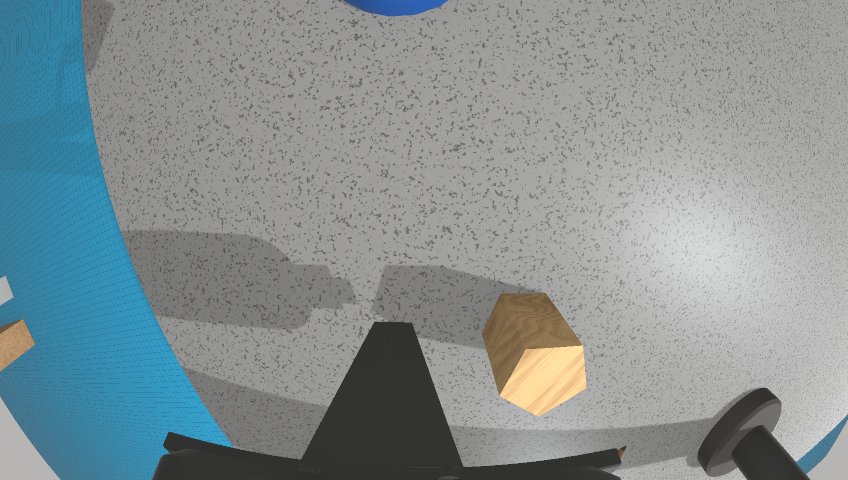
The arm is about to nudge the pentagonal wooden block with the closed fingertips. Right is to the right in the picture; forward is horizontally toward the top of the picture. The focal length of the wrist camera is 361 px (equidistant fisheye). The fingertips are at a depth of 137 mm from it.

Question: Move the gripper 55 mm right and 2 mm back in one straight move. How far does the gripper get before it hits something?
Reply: About 27 mm

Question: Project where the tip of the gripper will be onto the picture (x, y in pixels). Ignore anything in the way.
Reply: [532, 331]
